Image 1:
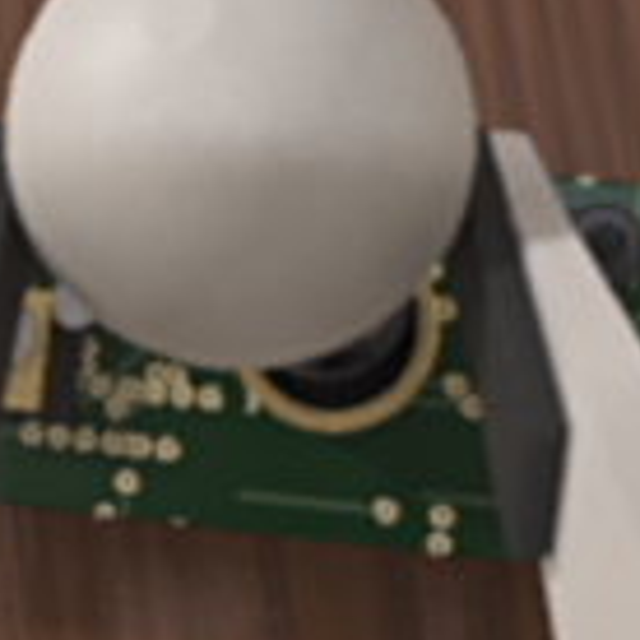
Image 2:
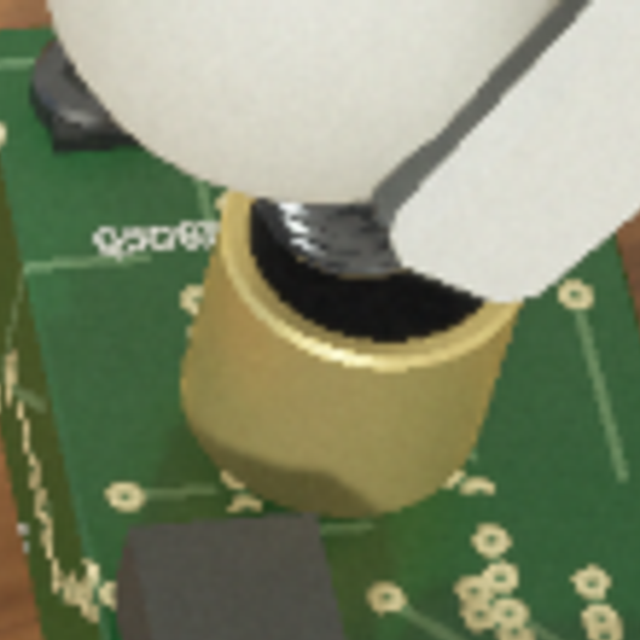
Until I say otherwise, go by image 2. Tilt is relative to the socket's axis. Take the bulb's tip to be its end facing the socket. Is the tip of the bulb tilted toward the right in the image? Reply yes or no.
yes
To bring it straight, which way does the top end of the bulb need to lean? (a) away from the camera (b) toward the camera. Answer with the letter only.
a
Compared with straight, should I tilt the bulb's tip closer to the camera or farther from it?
Closer to the camera.
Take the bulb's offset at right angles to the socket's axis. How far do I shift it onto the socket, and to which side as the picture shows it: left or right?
1 mm to the right
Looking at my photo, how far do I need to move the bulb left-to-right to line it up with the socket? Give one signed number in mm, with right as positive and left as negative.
+1 mm
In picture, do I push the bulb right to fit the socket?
Yes
